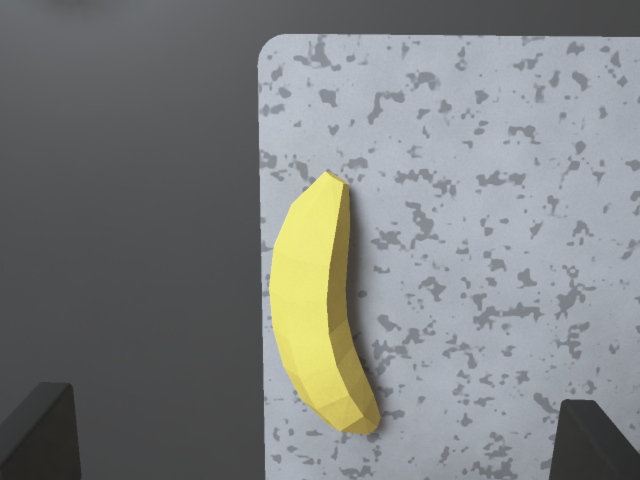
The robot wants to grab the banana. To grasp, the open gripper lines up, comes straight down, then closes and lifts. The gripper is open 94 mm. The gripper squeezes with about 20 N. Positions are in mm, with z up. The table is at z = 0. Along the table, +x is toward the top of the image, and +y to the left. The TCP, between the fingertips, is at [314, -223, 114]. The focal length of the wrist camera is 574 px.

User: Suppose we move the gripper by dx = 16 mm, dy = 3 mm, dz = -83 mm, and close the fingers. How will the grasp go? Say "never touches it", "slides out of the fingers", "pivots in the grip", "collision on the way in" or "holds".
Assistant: never touches it

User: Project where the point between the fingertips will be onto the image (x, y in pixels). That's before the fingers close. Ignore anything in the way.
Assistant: [312, 246]

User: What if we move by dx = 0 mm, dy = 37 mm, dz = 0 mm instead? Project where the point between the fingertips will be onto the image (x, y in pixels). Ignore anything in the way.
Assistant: [130, 438]
